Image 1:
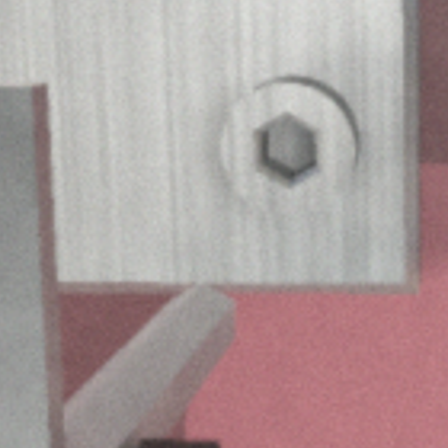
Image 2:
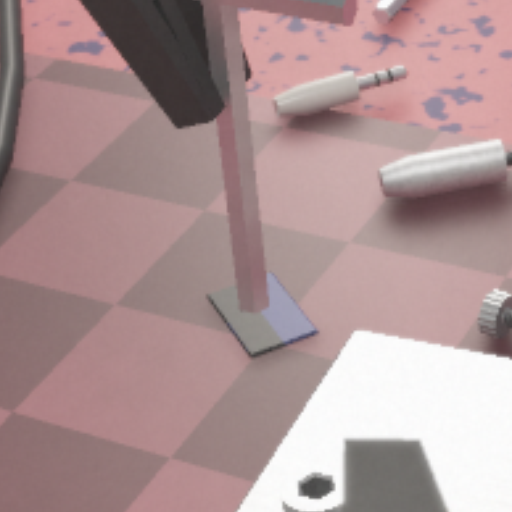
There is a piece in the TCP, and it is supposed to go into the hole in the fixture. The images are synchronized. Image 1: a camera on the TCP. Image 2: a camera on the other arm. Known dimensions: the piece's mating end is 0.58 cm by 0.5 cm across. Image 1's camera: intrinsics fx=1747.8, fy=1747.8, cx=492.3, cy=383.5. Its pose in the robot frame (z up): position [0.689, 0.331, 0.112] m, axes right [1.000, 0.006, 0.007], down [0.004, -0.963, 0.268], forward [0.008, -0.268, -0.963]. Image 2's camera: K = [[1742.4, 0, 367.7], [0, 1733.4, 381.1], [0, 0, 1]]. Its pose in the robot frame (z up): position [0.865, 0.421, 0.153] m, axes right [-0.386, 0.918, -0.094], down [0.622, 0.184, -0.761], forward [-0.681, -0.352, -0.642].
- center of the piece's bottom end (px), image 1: [203, 318]
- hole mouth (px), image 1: [287, 150]
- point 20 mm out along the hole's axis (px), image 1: [263, 182]
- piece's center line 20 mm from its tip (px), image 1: [159, 371]
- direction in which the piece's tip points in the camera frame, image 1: [-0.01, -0.21, 0.98]
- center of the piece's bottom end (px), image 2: [254, 304]
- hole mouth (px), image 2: [316, 485]
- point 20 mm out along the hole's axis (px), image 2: [302, 400]
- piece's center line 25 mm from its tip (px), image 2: [240, 181]
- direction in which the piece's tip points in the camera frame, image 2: [0.04, 0.75, 0.66]
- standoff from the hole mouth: 37 mm
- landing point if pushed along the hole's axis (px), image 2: [282, 466]
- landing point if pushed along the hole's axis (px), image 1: [261, 231]
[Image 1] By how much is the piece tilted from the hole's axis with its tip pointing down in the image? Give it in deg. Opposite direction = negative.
3
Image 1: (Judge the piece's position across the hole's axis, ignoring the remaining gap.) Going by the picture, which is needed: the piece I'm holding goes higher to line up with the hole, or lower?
higher
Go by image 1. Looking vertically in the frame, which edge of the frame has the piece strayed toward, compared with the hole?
The bottom edge
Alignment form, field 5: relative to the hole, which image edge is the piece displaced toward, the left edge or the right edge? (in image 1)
Left edge
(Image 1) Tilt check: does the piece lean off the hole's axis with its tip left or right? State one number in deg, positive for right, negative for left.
0
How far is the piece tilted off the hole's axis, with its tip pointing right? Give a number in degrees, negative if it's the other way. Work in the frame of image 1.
0
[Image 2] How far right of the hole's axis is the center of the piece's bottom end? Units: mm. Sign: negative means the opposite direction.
-5
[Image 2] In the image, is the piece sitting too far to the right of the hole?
No
